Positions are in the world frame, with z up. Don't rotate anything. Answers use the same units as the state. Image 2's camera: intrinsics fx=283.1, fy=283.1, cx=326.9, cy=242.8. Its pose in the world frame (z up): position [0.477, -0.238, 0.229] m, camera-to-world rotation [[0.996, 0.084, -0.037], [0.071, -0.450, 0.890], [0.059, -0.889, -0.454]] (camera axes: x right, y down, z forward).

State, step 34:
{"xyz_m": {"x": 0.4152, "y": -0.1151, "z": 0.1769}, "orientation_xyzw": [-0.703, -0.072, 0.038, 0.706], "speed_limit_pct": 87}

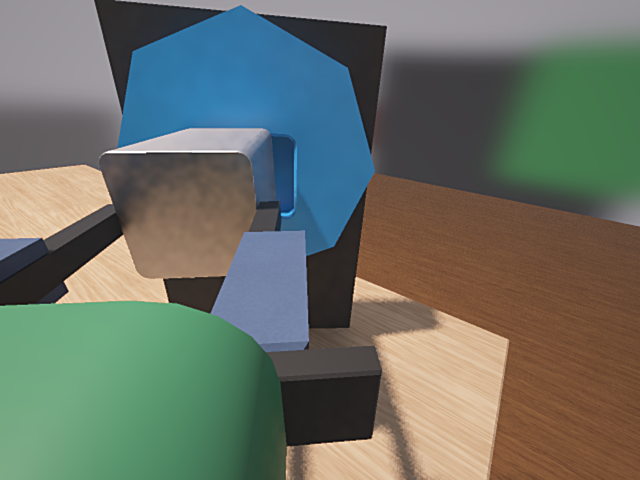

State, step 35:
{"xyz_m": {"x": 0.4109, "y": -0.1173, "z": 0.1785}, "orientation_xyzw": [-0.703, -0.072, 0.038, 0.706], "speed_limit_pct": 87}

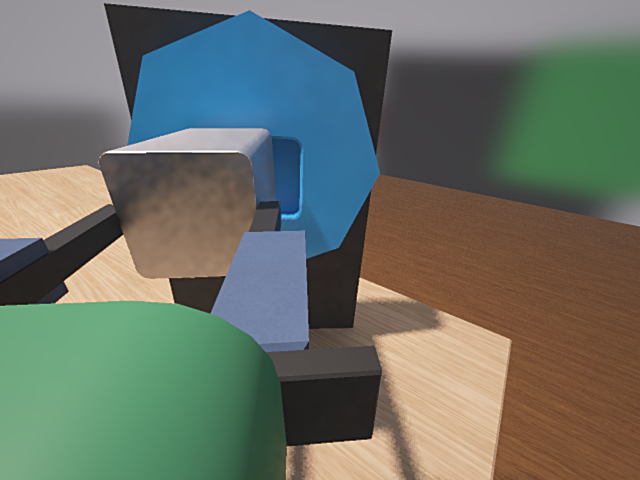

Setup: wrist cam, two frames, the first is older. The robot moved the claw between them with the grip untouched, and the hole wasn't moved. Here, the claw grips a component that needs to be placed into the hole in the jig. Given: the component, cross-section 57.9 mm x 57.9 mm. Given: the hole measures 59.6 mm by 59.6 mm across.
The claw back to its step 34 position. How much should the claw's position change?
{"x": 0.0043, "y": 0.0022, "z": -0.0016}

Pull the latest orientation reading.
[-0.703, -0.072, 0.038, 0.706]
